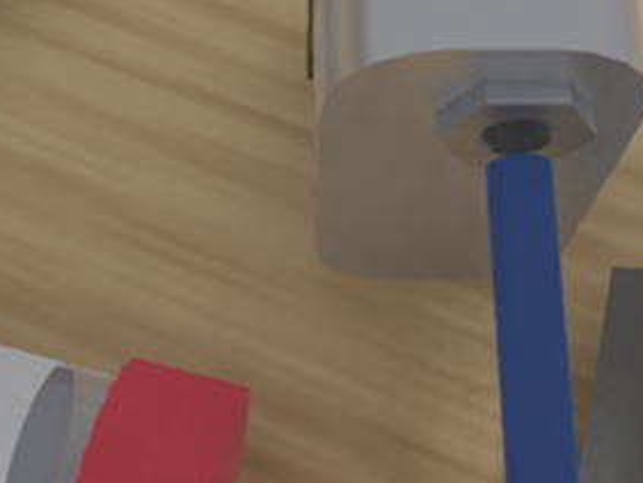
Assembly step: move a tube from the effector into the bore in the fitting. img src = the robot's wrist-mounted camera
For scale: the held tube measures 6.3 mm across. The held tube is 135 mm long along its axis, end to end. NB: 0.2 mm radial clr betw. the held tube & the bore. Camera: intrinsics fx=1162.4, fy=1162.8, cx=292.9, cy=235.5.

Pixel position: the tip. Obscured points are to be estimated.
(518, 166)
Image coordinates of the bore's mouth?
(515, 137)
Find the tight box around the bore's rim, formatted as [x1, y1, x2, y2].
[480, 121, 551, 152]
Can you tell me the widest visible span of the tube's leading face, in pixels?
67 px
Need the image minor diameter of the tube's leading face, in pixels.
27 px
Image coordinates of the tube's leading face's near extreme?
(517, 153)
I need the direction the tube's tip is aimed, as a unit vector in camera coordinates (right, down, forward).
[0.00, -0.93, 0.35]
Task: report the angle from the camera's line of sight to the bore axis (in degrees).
64.1 deg
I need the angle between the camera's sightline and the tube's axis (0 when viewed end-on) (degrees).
66.3 deg
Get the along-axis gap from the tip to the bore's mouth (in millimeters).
2.5 mm
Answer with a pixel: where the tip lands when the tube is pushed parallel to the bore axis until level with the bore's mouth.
(516, 143)
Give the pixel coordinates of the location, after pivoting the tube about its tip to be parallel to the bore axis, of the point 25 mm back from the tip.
(539, 428)
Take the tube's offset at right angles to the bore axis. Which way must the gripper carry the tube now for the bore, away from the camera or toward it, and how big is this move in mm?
Toward the camera, 1.2 mm.
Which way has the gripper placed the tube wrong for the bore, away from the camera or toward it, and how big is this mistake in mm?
Away from the camera, 1.2 mm.
